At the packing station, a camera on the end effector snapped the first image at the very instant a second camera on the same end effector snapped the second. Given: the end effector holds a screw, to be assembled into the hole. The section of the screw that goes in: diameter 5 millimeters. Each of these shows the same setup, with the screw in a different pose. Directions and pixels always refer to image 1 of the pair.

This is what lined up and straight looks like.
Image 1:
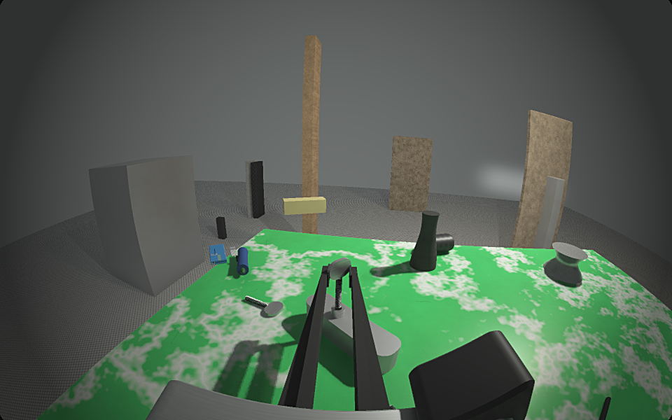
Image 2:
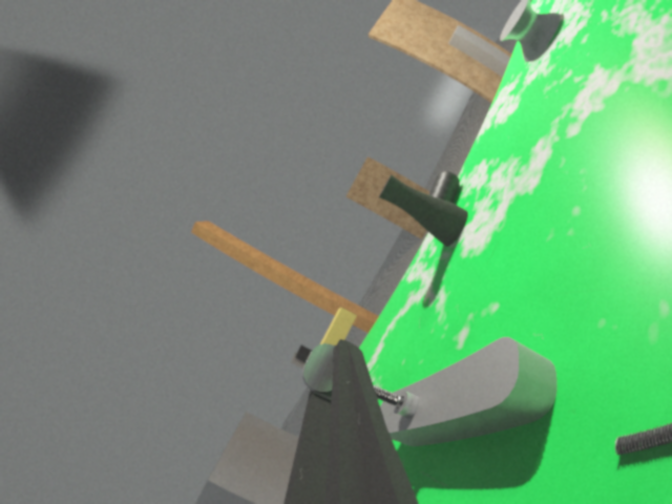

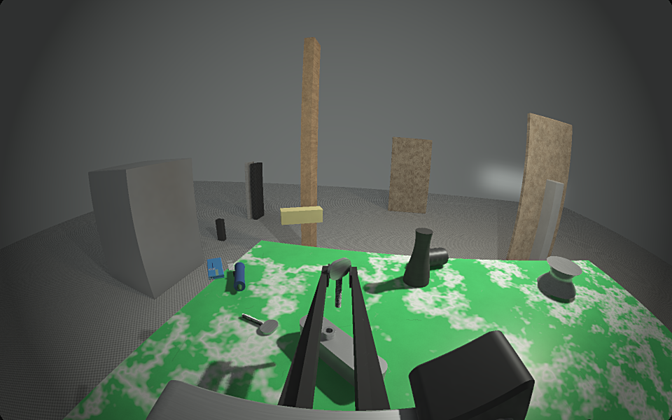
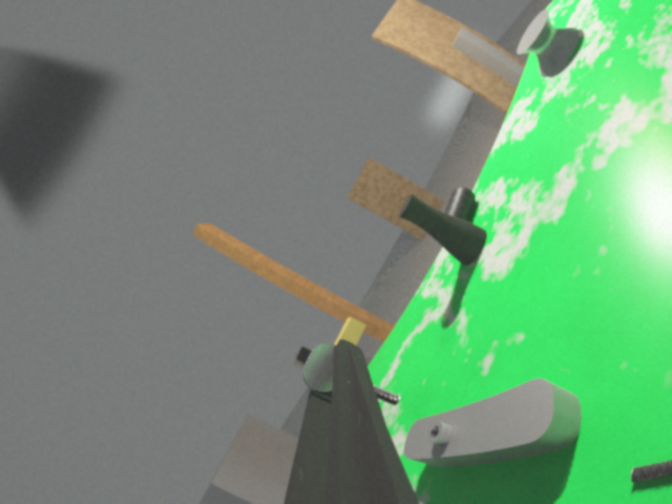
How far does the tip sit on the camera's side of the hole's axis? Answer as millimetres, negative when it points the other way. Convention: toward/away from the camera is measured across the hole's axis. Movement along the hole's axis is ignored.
-3.1
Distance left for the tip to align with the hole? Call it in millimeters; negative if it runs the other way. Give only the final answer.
6.6
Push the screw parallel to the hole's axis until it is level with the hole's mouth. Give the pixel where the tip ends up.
(337, 328)

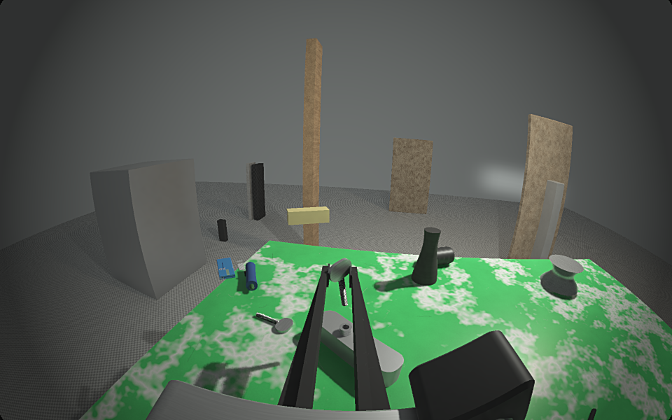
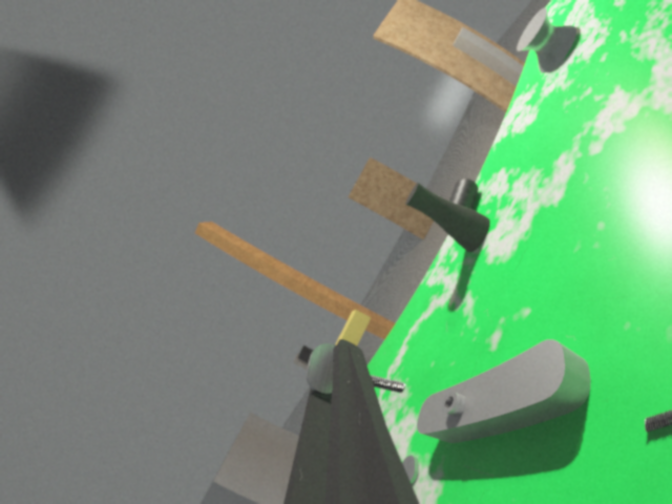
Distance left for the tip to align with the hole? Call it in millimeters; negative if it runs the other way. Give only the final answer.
-2.0
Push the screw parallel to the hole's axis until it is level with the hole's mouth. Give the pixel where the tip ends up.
(343, 326)

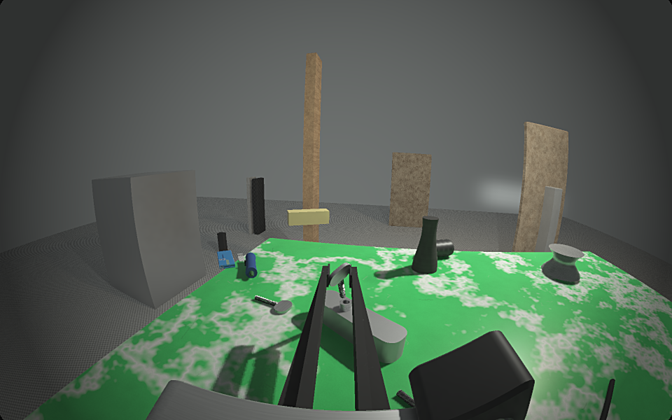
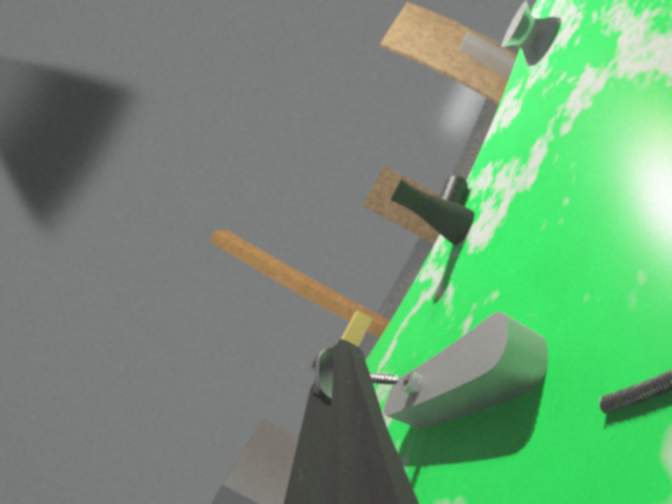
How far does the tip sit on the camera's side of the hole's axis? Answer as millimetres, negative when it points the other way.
-2.7
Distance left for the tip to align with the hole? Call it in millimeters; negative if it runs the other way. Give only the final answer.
-2.9
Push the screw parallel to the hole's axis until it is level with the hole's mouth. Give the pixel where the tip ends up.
(342, 300)

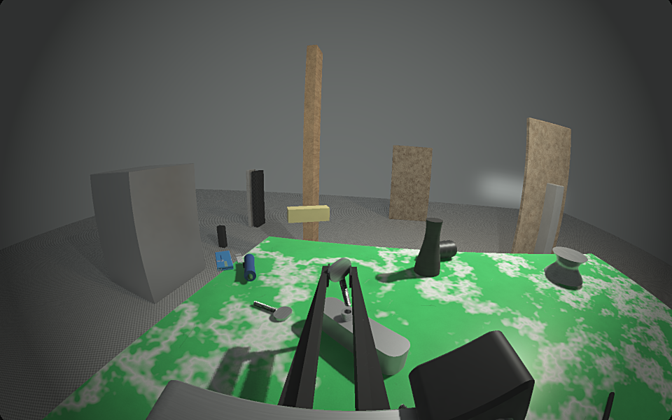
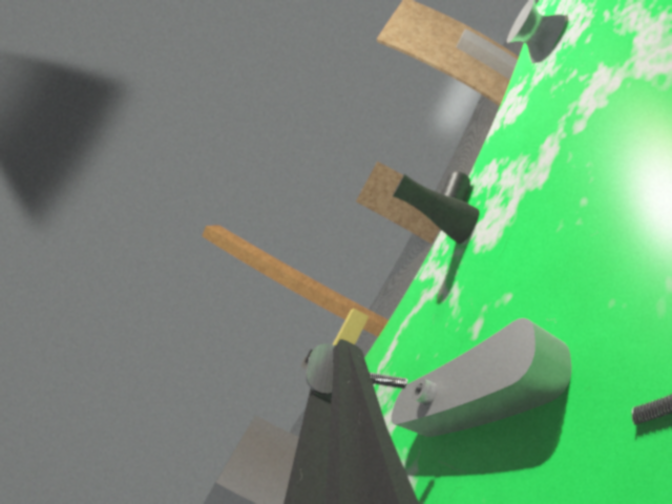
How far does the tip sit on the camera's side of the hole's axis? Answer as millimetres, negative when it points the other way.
-0.1
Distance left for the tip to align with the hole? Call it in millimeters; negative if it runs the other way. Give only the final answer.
-0.1
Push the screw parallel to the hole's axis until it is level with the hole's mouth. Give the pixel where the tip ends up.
(347, 311)

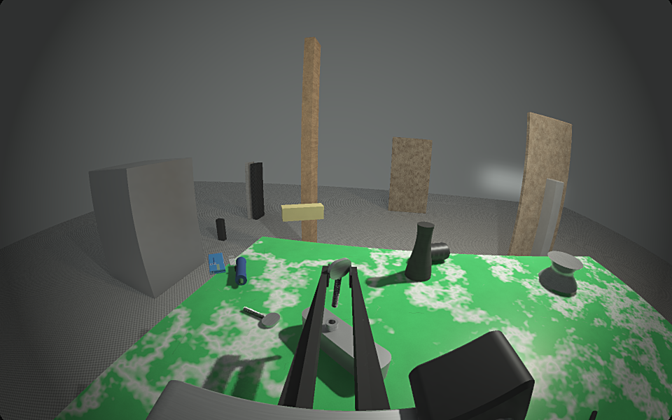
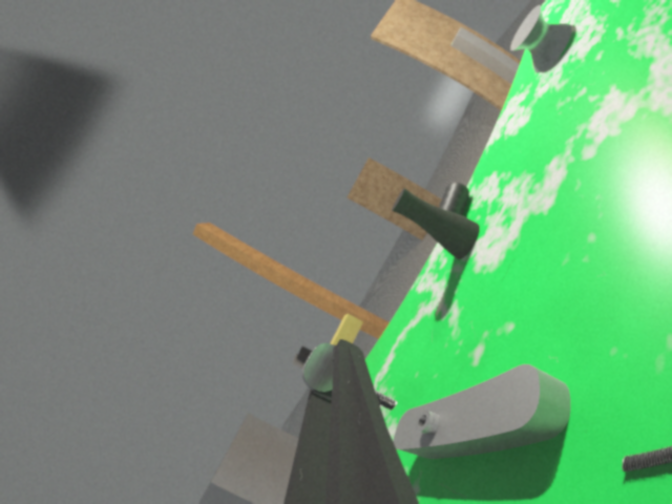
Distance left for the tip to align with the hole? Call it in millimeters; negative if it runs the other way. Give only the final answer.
1.8
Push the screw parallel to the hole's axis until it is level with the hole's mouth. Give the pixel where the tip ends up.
(334, 321)
